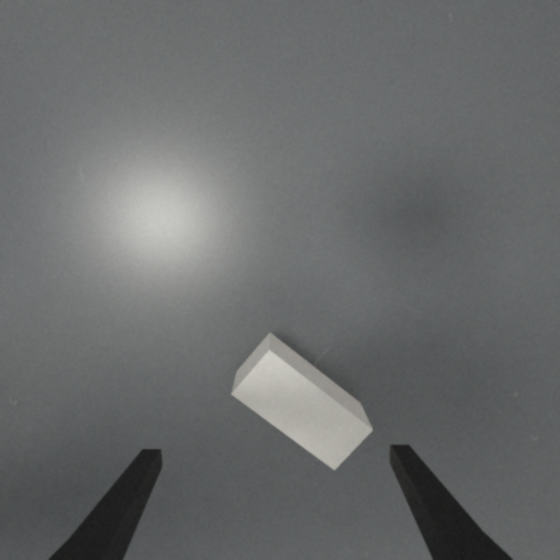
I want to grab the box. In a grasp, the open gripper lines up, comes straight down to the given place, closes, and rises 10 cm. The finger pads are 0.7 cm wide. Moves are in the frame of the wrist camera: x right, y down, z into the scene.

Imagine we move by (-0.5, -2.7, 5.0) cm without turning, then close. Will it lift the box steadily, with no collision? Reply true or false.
false
